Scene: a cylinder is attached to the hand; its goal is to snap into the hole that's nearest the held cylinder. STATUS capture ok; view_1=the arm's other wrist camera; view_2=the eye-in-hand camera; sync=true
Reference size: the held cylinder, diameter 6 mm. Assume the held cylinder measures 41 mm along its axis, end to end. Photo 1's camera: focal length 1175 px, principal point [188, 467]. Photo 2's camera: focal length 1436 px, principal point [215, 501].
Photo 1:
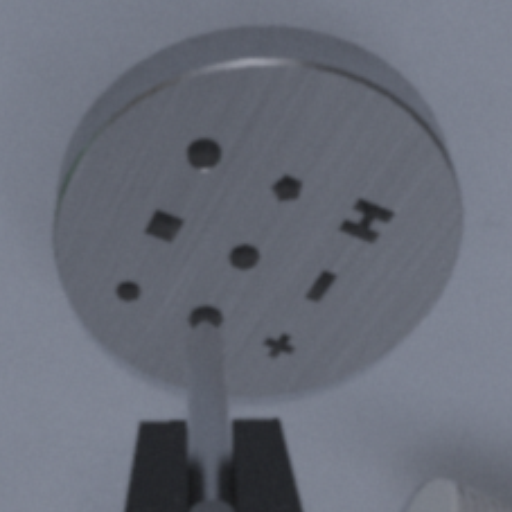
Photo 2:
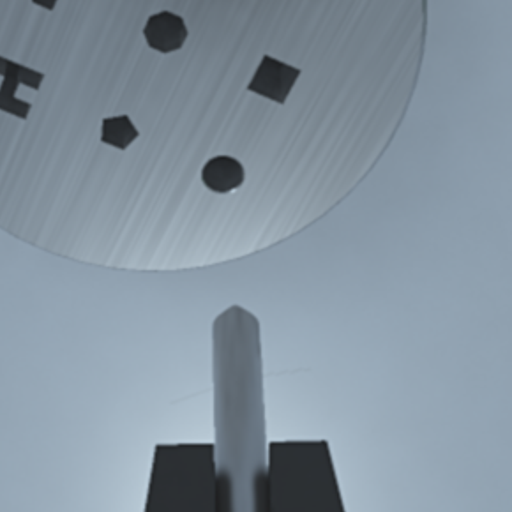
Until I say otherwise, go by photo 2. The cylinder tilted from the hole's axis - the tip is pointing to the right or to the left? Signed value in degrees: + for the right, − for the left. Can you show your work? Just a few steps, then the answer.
Tip at [235, 310]
30 mm back along its center line: [241, 473]
If it were straight, that would be at [241, 467]
The difference has a component of 0.4 px to the right
At about 8.86 px/mm, that's 0.4 / 8.86 = 0.0 mm
Its tail end leans asin(0.0 / 30) = 0° that way
Final answer: 0

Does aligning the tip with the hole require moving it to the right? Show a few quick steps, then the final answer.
Tip at [235, 310], hole at [222, 174]
Gap along the axis ≈ 41.6 mm
Pushed straight in, it lands at [229, 145]
Its miss has a component of 7.3 px to the right
Scale that way ≈ 6.66 px/mm
Offset = 7.3 / 6.66 = 1.1 mm
Final answer: No

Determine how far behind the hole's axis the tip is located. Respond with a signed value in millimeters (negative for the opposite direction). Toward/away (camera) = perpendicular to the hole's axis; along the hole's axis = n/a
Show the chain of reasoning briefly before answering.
Photo 2: tip at [235, 310], hole at [222, 174]
Photo 1: tip at [204, 326], hole at [204, 154]
Let g be the gap along the axis, d the offset away from photo 2's camera, and s the offset to the right in photo 2
s ≈ 1.1 mm
In photo 2 it looks 16.9 mm out along the axis: 0.51 g + 0.86 d = 16.9
In photo 1 it looks 26.2 mm out along the axis: 0.53 g - 0.85 d - 0.02 s = 26.2
Solving: g = 41.5 mm, d = -5.0 mm
Final answer: -5.0

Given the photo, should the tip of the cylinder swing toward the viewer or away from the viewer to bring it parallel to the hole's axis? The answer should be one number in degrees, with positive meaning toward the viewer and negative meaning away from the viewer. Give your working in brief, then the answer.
Tip at [235, 310]
30 mm back along its center line: [241, 473]
If it were straight, that would be at [241, 467]
The difference has a component of 6.3 px away from the viewer
At about 6.57 px/mm, that's 6.3 / 6.57 = 1.0 mm
Its tail end leans asin(1.0 / 30) = 2° that way, so its tip points toward the viewer
Final answer: -2
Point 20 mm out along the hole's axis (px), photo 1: [207, 219]
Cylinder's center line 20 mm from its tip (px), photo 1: [207, 411]
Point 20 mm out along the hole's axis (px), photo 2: [225, 248]
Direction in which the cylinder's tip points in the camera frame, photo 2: [-0.01, -0.71, 0.71]
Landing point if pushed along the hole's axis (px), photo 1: [198, 177]
